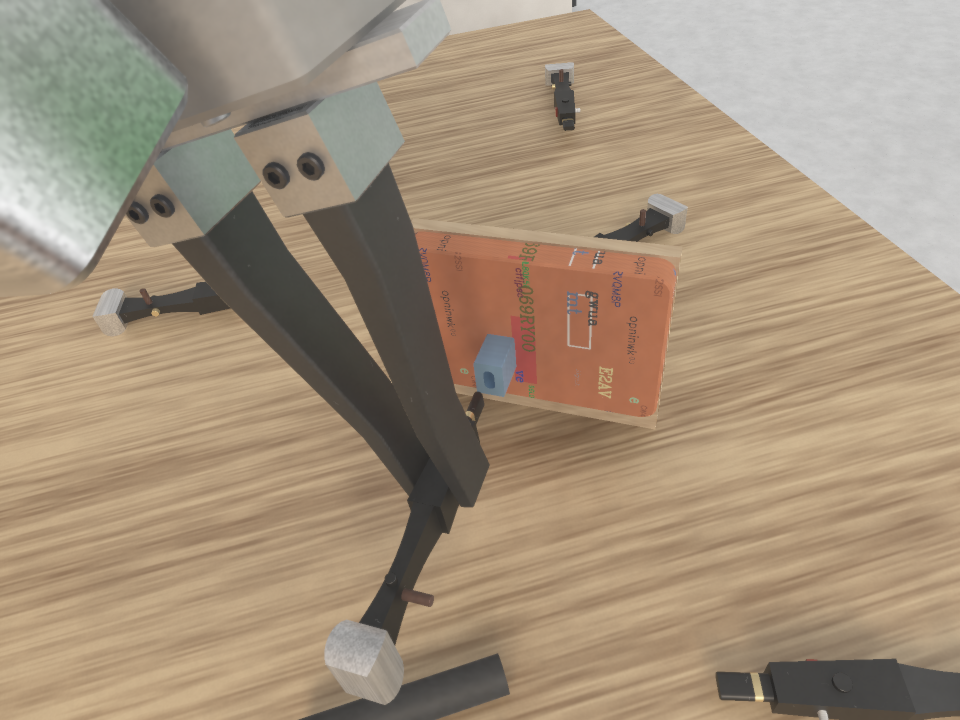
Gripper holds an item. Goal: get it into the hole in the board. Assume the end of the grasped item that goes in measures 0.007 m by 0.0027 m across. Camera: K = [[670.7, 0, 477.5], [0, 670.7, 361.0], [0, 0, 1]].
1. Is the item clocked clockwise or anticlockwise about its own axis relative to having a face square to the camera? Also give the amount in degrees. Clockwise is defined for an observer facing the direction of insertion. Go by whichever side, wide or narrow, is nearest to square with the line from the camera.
24° anticlockwise

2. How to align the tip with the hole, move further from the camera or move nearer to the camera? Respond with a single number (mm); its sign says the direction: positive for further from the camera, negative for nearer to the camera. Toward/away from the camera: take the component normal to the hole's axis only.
1.6

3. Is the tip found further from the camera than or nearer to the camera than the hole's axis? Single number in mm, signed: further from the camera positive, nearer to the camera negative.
-1.6

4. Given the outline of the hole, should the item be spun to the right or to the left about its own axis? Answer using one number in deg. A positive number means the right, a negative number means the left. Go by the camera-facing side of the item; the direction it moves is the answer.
4

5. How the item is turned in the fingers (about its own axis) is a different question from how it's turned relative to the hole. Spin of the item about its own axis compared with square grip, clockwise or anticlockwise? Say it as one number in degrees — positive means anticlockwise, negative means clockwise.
-14

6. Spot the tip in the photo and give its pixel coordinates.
[479, 398]

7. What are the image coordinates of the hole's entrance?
[489, 380]

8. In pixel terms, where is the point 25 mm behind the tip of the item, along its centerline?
[452, 461]

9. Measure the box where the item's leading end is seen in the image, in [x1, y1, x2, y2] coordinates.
[474, 390, 484, 406]

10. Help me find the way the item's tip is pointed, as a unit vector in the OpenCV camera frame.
[0.31, -0.68, 0.66]

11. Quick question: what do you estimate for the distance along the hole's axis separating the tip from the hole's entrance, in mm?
9.9

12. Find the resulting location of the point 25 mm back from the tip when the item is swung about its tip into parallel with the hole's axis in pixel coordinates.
[452, 461]

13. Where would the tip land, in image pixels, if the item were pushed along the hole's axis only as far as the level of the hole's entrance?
[489, 376]
